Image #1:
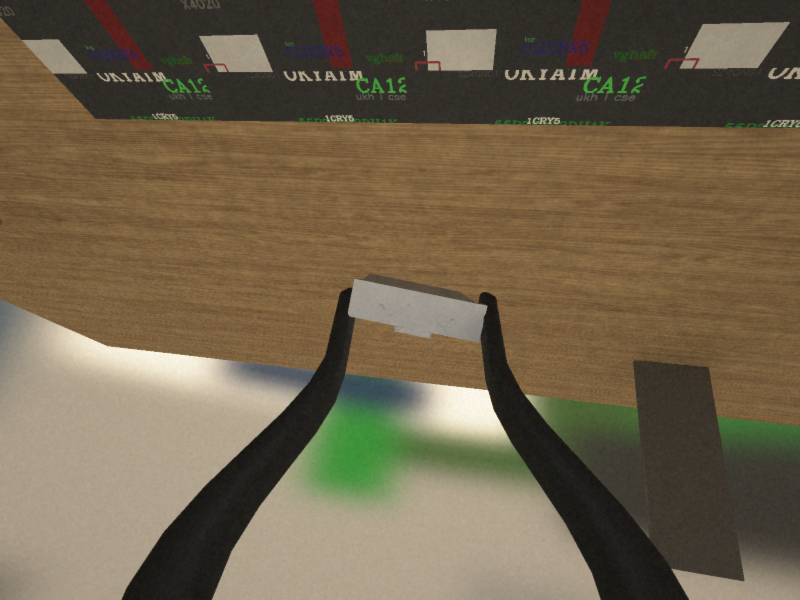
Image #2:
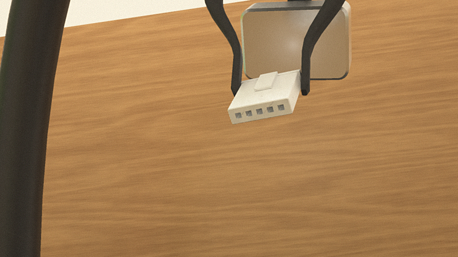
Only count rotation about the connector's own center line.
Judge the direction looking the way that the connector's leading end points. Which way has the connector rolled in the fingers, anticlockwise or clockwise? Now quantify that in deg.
clockwise, 10°
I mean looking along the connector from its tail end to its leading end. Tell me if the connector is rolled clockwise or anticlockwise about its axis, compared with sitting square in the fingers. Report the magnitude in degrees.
clockwise, 10°
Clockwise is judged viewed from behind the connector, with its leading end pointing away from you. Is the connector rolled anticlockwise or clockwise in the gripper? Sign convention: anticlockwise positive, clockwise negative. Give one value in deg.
-10
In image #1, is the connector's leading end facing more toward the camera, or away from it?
away
